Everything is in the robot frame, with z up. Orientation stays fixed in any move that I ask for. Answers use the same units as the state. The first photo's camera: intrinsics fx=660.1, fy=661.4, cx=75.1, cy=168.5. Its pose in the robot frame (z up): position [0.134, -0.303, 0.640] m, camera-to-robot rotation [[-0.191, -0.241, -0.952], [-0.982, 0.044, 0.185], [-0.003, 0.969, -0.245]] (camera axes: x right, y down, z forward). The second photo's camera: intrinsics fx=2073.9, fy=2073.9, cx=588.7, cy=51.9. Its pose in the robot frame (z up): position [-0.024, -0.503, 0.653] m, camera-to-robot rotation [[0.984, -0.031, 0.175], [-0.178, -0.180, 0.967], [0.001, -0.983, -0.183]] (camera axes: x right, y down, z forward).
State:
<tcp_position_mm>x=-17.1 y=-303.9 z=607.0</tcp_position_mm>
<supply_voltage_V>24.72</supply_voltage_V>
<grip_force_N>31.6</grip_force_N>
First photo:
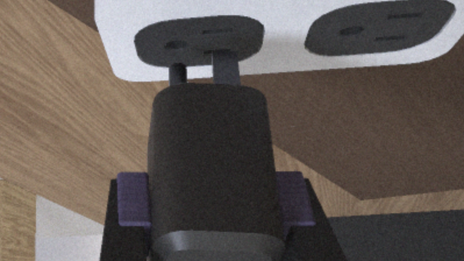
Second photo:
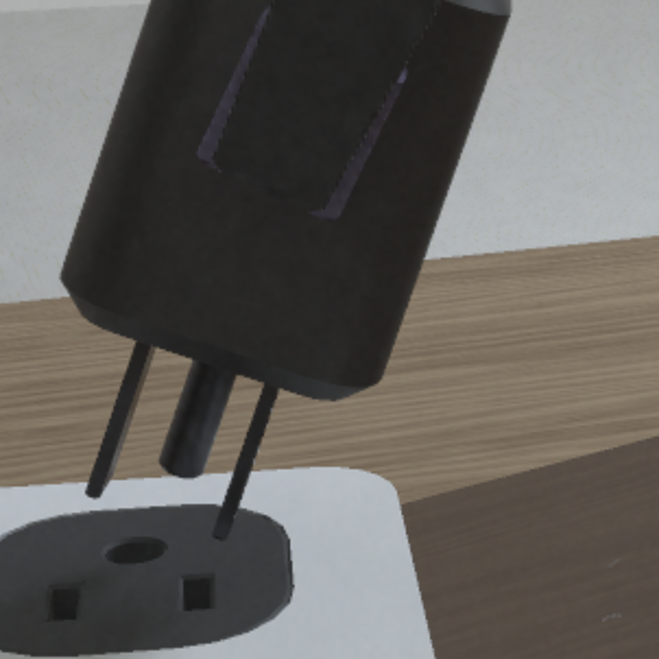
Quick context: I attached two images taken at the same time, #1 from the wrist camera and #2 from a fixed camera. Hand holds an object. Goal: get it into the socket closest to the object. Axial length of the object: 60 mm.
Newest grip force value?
31.6 N
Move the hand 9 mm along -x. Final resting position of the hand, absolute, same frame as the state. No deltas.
x=-26.1 y=-303.9 z=607.0
